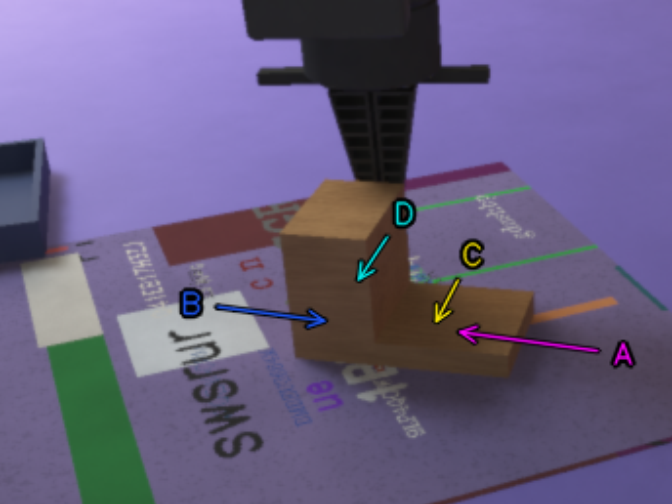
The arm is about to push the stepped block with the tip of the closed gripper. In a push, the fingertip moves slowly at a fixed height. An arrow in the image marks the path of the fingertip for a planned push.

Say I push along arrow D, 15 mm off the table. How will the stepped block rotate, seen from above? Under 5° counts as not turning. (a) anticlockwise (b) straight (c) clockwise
a

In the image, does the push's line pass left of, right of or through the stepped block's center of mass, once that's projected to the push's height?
Left of it

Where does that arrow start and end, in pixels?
From [387, 236] to [359, 279]
